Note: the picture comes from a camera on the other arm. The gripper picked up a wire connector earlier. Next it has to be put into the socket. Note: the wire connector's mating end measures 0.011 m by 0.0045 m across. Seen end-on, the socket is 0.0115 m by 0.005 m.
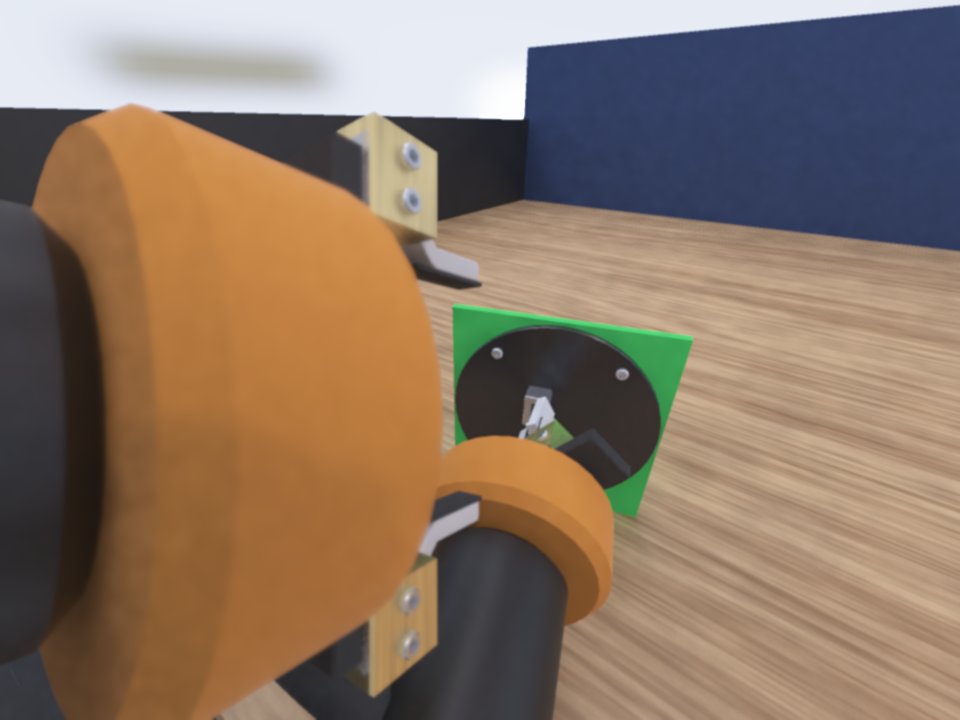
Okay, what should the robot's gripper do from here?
Turn the wire connector 30.5 degrees clockwise, as seen from its tail end. Move the wire connector 4.3 mm left and 6.9 mm to the far side. Then push it straight in.

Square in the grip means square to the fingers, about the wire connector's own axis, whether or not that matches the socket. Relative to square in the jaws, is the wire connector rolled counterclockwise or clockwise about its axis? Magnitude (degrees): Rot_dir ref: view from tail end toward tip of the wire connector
Clockwise, 17.2 degrees
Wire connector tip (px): (546, 405)
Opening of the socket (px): (535, 413)
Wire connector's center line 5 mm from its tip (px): (544, 411)
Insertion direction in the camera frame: [0.32, -0.49, 0.81]
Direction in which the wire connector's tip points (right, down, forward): [0.34, -0.50, 0.79]
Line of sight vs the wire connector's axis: 37.3 degrees

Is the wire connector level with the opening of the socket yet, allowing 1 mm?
Yes
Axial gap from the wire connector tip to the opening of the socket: 0.2 mm
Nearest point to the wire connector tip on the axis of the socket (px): (534, 413)
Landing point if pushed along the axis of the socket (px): (546, 405)
